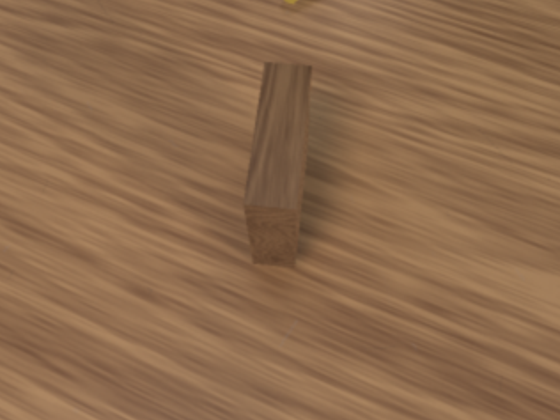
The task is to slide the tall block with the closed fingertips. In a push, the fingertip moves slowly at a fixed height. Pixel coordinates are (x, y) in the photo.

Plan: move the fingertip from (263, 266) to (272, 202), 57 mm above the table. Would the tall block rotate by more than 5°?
No.
